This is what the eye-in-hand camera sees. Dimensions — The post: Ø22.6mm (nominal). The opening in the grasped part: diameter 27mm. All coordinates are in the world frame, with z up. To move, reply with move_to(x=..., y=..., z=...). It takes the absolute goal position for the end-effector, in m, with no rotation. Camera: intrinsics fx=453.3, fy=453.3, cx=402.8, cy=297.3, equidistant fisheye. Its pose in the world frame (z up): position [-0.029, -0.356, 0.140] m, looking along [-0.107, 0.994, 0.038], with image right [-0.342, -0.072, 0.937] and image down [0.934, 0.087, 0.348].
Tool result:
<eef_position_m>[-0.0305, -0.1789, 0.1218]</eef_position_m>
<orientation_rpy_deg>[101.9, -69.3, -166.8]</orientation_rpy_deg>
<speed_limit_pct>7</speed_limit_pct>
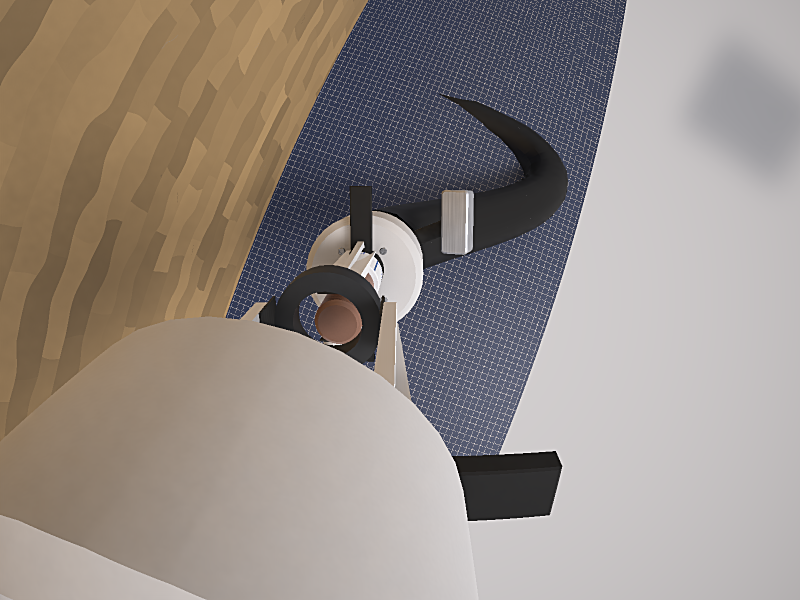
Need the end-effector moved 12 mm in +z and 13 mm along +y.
move_to(x=-0.0305, y=-0.1659, z=0.1338)

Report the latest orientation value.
[101.9, -69.3, -166.8]

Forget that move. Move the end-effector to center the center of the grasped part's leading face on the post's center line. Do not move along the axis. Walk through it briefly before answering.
Now at [-0.0305, -0.1789, 0.1218]
Move by [0.0130, 0.0062, 0.0023]
x: -0.0305 + 0.0130 = -0.0175
y: -0.1789 + 0.0062 = -0.1727
z: 0.1218 + 0.0023 = 0.1241
Answer: move_to(x=-0.0175, y=-0.1727, z=0.1241)
